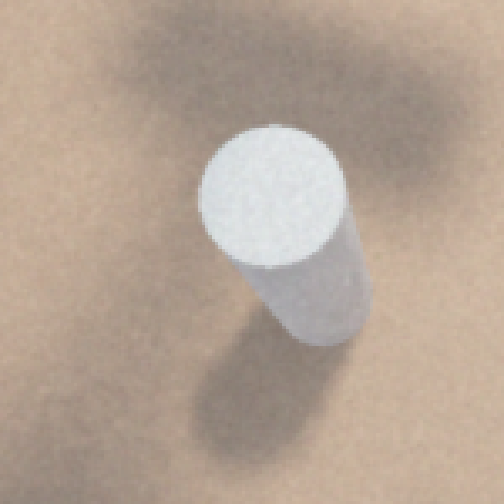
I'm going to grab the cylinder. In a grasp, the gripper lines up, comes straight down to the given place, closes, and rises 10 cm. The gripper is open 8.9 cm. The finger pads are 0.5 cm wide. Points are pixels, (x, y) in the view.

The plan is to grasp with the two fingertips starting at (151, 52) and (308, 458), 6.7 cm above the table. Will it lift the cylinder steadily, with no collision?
No
